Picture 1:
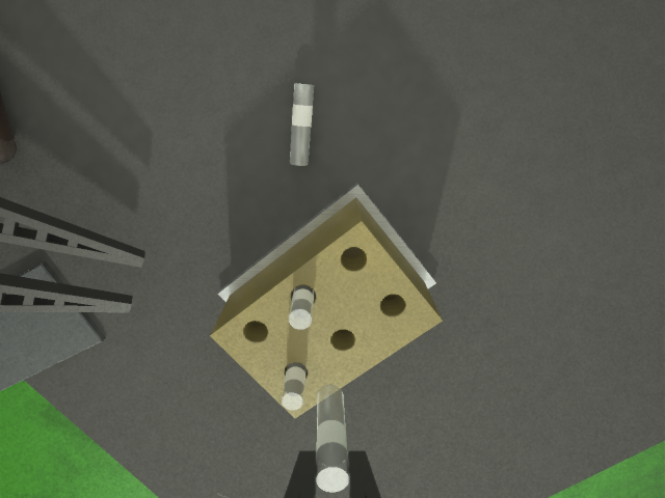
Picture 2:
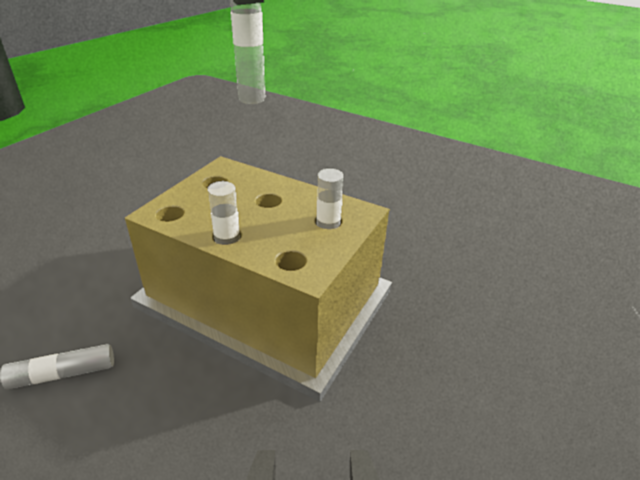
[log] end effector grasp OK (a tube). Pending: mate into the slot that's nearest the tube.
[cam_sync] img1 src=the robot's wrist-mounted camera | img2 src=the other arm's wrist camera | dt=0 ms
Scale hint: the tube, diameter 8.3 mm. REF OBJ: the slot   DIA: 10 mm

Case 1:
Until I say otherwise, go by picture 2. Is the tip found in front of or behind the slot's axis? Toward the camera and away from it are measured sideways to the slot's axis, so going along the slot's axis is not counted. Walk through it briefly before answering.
Picture 2: tip at x=252, y=99, slot at x=268, y=200
Picture 1: tip at x=330, y=394, slot at x=343, y=340
Let g be the gap along the axis, d the offset away from picture 2's camera, and s the offset to the right in picture 2
s ≈ -3.9 mm
In picture 2 it looks 31.6 mm out along the axis: 0.84 g + 0.54 d + 0.01 s = 31.6
In picture 1 it looks -4.8 mm across the axis (right is positive): 0.95 d - 0.31 s = -4.8
Solving: g = 41.7 mm, d = -6.3 mm
Answer: in front
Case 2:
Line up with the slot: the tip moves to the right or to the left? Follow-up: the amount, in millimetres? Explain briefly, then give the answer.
Tip at x=252, y=99, slot at x=268, y=200
Gap along the axis ≈ 41.7 mm
Pushed straight in, it lands at x=258, y=210
Its miss has a component of 10.4 px to the left
Scale that way ≈ 2.7 px/mm
Offset = 10.4 / 2.7 = 3.9 mm
Answer: 3.9 mm right
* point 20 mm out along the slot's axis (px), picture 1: x=344, y=368
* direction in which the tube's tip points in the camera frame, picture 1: [-0.02, -0.34, 0.94]
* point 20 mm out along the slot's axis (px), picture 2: x=266, y=152
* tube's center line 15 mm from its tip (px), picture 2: x=248, y=49
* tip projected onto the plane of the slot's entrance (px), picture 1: x=330, y=328
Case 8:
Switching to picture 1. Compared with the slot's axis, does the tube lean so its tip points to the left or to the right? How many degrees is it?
1° left
